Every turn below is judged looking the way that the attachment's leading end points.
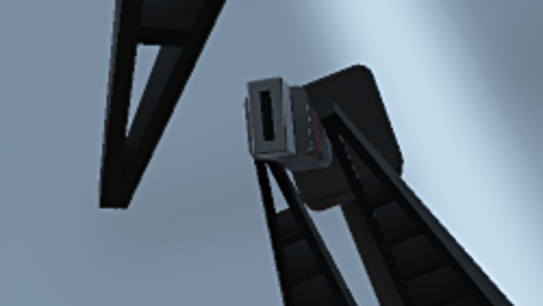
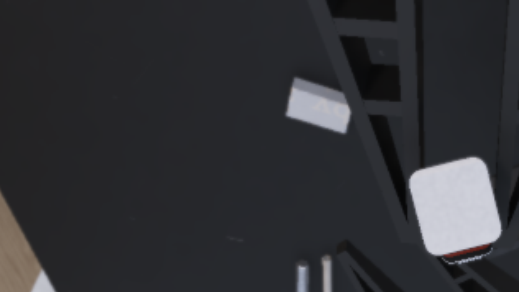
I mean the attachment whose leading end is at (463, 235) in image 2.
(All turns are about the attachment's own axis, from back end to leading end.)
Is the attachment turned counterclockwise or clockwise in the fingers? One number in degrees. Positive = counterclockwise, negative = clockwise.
17.1

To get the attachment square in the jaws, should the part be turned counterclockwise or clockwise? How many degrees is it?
17.1 deg clockwise
